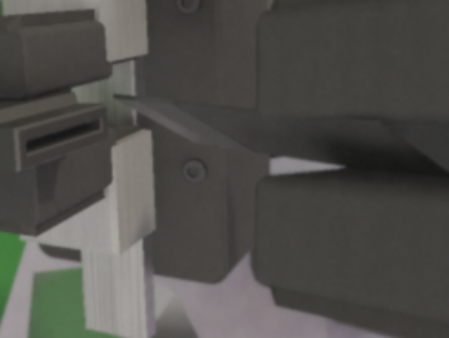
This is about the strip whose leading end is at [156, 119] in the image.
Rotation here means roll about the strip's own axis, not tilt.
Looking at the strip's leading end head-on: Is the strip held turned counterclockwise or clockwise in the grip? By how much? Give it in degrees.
counterclockwise, 21 degrees

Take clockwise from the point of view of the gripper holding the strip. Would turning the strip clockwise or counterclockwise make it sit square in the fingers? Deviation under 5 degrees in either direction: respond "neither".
counterclockwise

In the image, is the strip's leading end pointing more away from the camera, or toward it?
away
